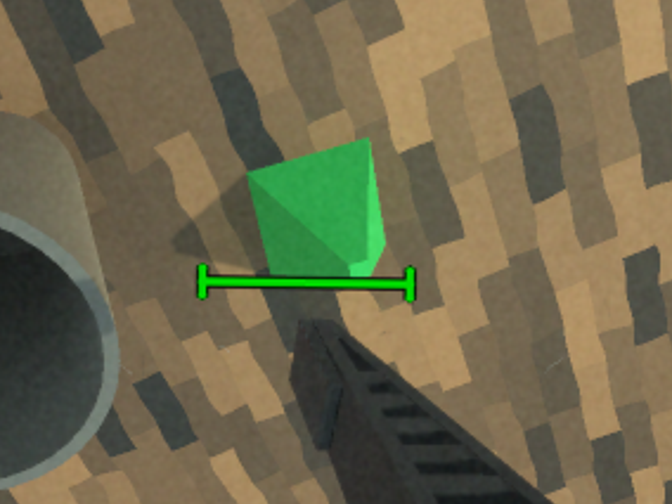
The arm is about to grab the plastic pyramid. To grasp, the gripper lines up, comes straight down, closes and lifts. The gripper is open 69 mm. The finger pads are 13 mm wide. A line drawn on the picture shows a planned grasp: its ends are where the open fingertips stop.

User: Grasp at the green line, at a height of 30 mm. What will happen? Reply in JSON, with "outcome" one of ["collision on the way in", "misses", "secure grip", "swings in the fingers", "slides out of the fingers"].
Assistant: {"outcome": "slides out of the fingers"}
